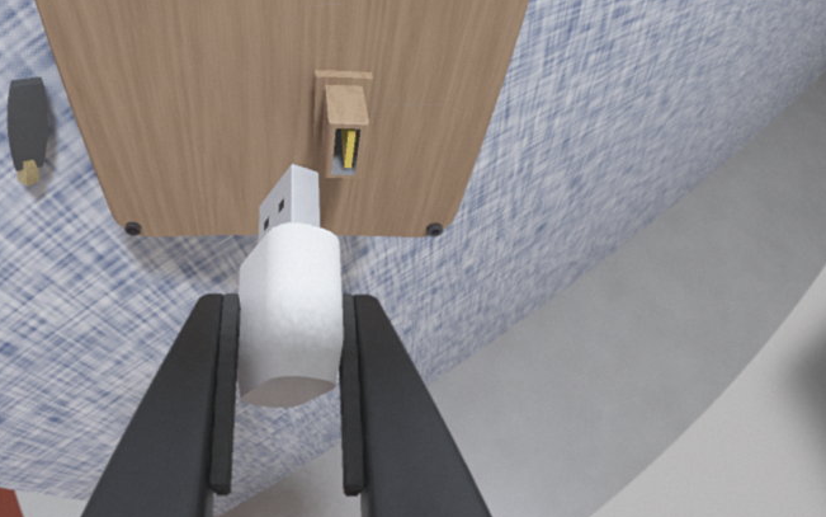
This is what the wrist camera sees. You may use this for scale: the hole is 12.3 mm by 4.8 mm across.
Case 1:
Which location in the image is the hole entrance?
(345, 152)

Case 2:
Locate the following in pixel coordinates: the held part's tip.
(287, 189)

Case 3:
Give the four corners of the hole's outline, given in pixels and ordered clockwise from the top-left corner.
(335, 127), (361, 128), (354, 175), (331, 174)

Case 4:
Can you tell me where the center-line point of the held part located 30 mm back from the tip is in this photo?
(286, 373)

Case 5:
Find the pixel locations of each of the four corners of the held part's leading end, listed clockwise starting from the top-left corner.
(291, 162), (319, 171), (284, 212), (259, 205)

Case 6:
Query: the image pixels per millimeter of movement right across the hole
5.1

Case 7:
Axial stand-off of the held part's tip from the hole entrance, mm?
20.6 mm

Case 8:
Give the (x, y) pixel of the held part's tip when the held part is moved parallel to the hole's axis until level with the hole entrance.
(288, 111)

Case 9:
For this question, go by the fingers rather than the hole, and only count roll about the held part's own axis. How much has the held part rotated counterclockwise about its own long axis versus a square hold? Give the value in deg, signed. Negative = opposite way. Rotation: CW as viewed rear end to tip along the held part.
-26

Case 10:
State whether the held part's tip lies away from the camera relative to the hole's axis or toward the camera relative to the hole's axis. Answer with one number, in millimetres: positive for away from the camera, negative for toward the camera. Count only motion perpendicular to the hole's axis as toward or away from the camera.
-10.7

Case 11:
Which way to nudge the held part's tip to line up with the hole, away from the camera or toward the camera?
Away

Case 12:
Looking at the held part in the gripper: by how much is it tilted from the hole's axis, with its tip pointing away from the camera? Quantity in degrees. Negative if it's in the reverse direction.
-7

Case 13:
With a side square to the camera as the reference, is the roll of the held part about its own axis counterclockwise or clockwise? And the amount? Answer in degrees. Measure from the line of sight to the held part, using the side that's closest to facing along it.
Clockwise, 26 deg

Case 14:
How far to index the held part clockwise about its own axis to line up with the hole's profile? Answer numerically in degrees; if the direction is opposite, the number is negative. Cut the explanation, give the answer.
-26

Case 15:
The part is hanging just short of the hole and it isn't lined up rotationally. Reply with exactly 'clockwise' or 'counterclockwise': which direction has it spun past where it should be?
clockwise
